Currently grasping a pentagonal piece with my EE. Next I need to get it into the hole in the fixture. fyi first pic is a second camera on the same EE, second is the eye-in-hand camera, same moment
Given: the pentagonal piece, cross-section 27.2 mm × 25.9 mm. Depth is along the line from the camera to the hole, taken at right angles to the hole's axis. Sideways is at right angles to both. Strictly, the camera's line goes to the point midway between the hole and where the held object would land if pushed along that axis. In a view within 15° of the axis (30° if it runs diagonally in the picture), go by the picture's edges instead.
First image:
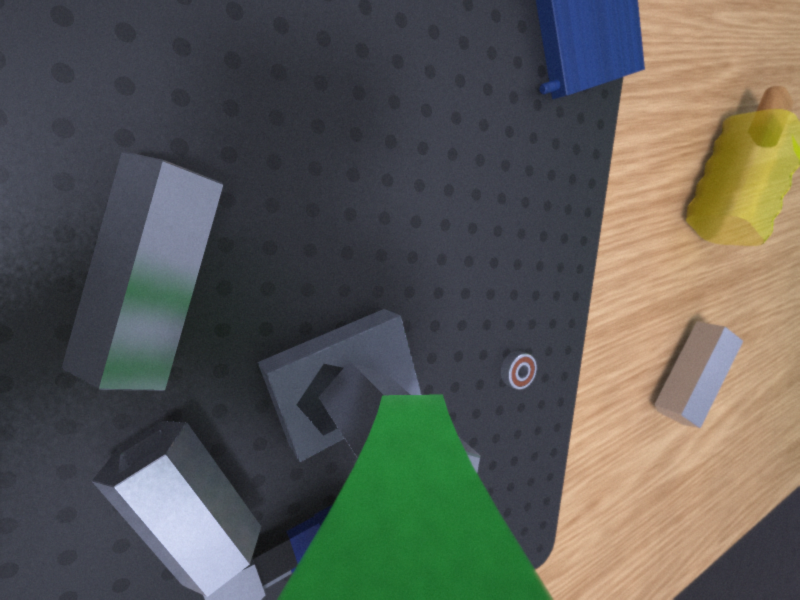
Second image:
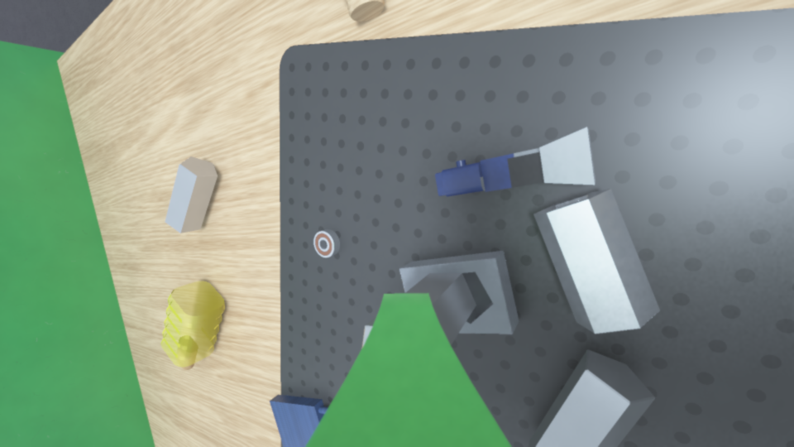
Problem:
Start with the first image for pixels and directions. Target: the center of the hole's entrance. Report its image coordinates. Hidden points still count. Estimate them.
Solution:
(335, 398)
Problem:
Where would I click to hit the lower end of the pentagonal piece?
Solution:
(355, 396)
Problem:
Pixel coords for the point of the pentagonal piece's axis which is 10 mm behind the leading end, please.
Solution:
(365, 406)
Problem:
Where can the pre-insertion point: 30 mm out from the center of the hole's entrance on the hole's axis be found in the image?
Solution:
(369, 431)
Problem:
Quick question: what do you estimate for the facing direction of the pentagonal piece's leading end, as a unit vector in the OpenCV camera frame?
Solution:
[-0.41, -0.19, 0.89]
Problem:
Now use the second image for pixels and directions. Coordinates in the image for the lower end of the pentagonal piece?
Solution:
(448, 295)
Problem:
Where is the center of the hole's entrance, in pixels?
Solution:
(464, 296)
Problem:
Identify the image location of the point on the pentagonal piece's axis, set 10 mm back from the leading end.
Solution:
(442, 302)
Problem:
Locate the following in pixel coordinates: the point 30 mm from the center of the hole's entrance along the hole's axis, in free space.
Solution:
(438, 321)
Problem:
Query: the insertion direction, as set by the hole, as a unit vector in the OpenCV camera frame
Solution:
[0.52, -0.18, 0.84]
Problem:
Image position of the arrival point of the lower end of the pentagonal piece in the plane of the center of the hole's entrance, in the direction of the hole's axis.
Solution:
(450, 293)
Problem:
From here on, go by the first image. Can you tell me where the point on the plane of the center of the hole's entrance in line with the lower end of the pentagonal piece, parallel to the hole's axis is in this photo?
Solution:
(353, 394)
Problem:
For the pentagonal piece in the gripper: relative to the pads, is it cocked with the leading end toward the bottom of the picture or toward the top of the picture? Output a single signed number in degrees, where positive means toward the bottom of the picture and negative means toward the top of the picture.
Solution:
-1
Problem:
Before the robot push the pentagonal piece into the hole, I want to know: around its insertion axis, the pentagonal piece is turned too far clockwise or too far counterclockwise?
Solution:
Too far clockwise
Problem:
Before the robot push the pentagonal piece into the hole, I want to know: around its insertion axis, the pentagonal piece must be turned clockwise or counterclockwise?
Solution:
Counterclockwise
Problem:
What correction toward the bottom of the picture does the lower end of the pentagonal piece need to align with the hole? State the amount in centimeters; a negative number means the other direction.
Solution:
0.6
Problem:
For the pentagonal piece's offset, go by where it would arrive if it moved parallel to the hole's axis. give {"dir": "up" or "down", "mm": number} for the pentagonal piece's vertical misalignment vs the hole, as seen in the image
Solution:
{"dir": "up", "mm": 6}
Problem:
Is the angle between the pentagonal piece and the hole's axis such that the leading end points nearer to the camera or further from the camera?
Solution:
Further
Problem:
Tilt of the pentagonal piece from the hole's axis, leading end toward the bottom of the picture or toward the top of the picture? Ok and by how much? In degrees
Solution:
4 degrees up
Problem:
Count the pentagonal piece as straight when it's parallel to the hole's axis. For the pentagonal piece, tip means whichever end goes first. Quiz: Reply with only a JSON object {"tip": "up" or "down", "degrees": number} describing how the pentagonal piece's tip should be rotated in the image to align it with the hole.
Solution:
{"tip": "down", "degrees": 4}
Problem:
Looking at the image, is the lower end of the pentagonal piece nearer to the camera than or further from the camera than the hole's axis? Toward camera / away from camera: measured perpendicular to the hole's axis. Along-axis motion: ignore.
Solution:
Further
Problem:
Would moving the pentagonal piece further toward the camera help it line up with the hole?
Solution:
Yes
